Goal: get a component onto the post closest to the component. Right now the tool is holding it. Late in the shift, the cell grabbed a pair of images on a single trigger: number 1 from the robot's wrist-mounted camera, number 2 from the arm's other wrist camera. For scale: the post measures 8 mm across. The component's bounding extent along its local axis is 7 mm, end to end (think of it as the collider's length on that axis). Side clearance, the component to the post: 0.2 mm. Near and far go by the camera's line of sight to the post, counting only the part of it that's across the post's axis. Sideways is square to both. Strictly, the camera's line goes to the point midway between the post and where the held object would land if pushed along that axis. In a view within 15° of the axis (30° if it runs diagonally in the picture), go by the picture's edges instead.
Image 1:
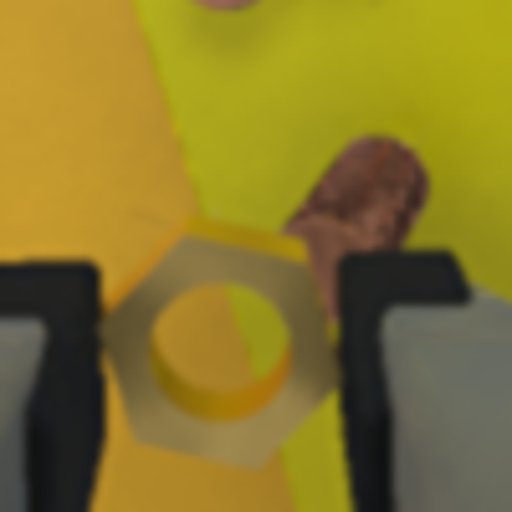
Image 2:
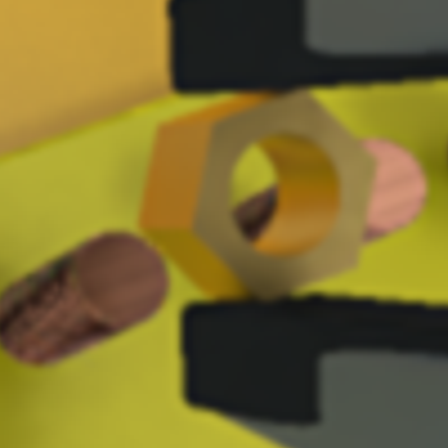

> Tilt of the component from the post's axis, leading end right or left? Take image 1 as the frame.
left
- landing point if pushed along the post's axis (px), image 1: [281, 243]
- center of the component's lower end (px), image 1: [222, 324]

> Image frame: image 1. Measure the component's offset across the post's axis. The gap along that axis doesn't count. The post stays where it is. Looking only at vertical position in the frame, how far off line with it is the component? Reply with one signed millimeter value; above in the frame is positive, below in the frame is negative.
+1.8 mm

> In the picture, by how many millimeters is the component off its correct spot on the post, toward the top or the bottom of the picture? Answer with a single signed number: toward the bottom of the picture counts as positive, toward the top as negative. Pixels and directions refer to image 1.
-1.8 mm
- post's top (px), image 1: [321, 272]
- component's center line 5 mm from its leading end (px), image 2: [269, 194]

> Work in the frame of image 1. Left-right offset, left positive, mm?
2.8 mm

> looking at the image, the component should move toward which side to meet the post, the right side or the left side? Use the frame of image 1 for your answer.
the right side
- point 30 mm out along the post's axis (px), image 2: [311, 177]
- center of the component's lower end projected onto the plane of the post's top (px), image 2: [140, 241]
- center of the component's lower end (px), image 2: [225, 194]

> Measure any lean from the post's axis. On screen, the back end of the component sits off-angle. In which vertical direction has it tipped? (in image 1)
Up

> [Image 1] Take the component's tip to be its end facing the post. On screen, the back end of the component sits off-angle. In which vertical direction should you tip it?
Down
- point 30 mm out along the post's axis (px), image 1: [194, 463]
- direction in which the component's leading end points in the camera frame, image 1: [0.00, -0.10, 0.99]
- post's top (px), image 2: [122, 276]
